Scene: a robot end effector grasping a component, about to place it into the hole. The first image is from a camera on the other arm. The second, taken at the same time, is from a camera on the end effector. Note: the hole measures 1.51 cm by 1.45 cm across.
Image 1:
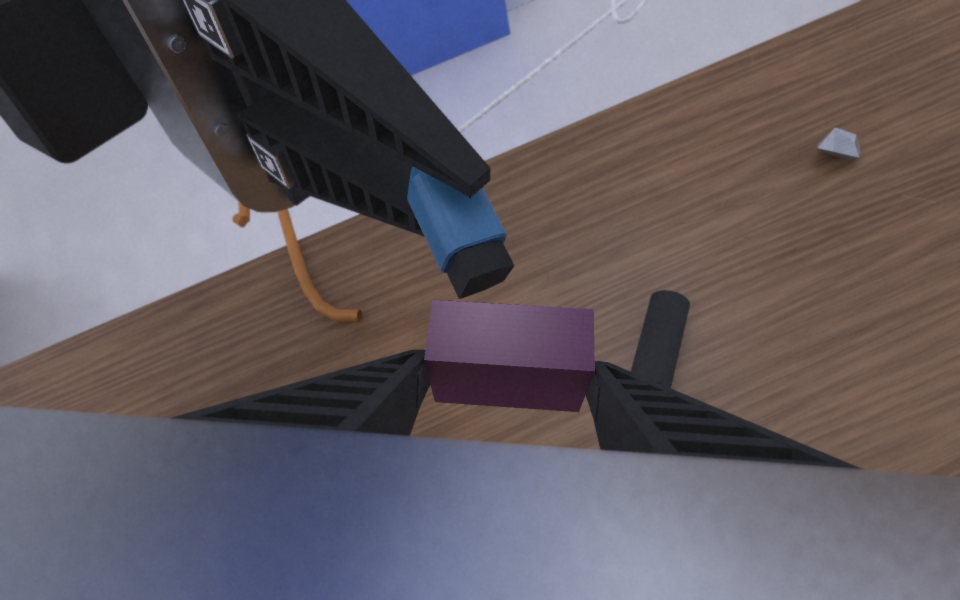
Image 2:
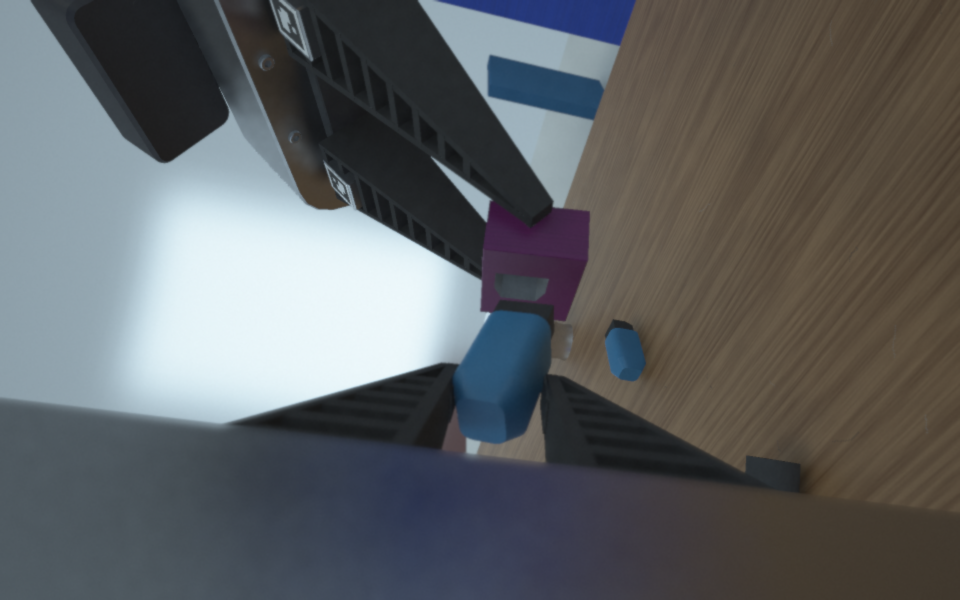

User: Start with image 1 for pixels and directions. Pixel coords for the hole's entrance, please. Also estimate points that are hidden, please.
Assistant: [510, 325]

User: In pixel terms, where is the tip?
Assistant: [487, 281]

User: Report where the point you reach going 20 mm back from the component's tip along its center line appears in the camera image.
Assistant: [457, 220]

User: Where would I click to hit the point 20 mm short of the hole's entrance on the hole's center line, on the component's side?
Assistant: [514, 261]

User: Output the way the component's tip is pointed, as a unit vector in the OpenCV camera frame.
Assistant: [0.42, 0.88, -0.24]

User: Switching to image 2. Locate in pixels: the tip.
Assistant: [527, 324]

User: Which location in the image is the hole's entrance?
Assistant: [519, 287]

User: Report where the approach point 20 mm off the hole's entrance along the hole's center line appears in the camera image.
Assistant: [513, 351]

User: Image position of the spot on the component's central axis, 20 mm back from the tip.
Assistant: [506, 368]

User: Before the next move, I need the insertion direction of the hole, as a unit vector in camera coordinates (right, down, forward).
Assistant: [0.12, -0.89, 0.45]

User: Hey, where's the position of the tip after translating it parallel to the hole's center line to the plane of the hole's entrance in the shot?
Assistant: [531, 277]

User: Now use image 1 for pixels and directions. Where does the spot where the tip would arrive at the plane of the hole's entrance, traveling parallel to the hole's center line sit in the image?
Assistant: [483, 329]

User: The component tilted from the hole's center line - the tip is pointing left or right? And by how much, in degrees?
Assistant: 29° right

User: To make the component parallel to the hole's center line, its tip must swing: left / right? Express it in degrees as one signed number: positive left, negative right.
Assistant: 29

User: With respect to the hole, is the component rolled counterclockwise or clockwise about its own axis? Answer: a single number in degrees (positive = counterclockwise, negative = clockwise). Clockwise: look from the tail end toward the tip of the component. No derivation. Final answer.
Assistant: 13

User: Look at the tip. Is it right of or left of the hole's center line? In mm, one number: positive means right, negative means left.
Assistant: -7

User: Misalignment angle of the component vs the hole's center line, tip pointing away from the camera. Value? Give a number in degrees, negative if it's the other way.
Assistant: 15

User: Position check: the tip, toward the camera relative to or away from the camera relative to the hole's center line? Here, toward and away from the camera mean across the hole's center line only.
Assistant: away

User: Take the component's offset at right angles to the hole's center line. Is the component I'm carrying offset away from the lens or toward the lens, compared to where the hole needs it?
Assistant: It's offset away from the lens.
